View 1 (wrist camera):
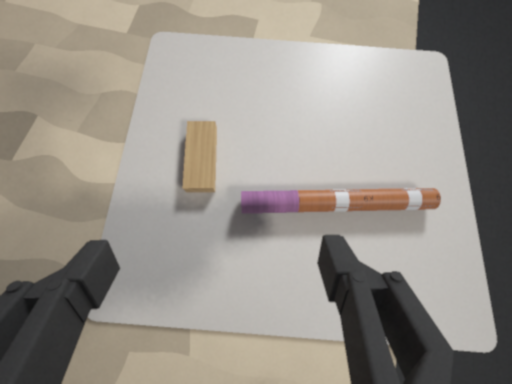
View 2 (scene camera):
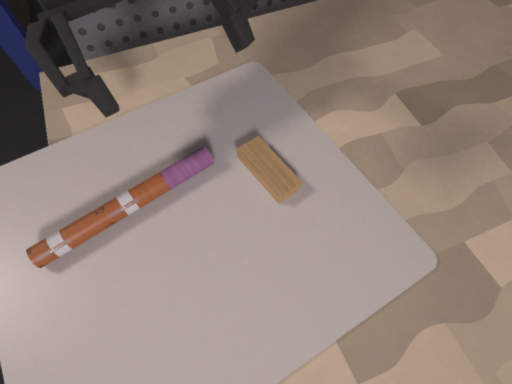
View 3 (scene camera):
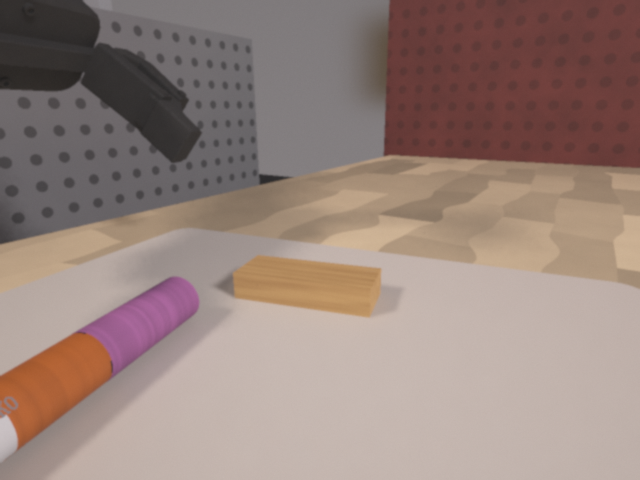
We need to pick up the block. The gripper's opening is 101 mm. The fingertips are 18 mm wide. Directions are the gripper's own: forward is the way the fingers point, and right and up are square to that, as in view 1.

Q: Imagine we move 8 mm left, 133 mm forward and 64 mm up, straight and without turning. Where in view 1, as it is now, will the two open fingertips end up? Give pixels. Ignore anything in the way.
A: (153, 71) and (280, 70)

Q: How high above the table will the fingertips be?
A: 19 mm

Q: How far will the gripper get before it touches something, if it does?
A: All the way

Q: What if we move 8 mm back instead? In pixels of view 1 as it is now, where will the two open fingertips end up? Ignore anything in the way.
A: (107, 267) and (323, 262)

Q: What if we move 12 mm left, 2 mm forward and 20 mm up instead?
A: (77, 220) and (298, 216)

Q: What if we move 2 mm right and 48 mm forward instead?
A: (150, 198) and (304, 195)

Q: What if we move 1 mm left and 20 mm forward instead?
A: (129, 227) and (309, 223)

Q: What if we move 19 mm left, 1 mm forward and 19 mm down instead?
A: (90, 278) and (278, 273)

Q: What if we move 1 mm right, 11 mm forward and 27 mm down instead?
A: (140, 272) and (310, 267)

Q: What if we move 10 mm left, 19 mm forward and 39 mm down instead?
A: (130, 274) and (288, 270)

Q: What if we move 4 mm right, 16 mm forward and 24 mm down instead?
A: (146, 263) and (314, 258)
